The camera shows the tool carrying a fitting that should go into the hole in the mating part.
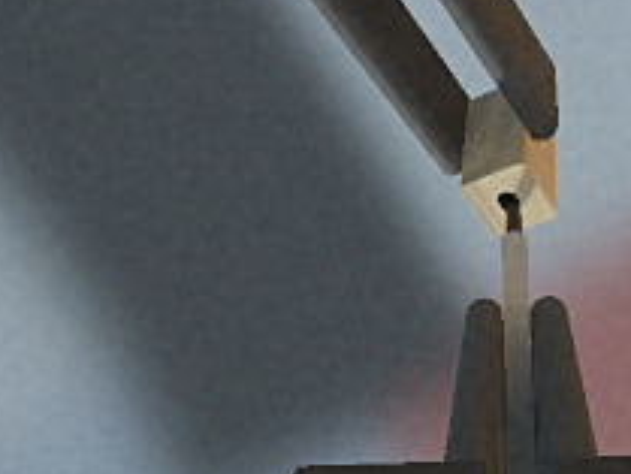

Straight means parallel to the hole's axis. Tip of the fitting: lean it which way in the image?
Right
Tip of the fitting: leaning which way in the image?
Left
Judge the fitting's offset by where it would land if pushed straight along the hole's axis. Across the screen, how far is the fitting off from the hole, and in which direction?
1 mm to the right
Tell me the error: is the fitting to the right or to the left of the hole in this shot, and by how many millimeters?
To the right, 1 millimeter
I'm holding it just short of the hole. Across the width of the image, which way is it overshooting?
To the right.
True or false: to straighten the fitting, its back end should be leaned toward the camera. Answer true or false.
true
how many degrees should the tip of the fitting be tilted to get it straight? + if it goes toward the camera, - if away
-3°
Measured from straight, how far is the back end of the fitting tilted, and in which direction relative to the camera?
3°, away from the camera
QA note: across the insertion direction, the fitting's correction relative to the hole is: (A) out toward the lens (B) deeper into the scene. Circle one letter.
A
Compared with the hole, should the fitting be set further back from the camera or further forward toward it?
Further forward
